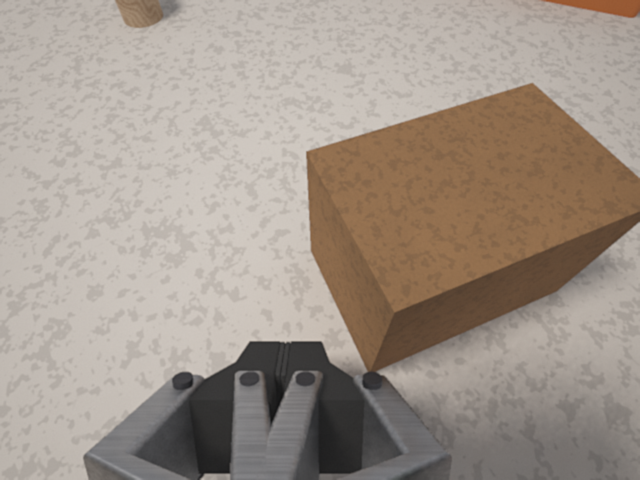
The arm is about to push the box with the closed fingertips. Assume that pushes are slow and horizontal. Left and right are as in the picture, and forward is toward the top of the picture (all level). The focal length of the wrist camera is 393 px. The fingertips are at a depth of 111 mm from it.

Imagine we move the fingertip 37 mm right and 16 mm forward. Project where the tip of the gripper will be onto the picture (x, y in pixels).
(412, 319)

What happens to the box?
It slides, and turns counterclockwise by about 15° (seen from above).
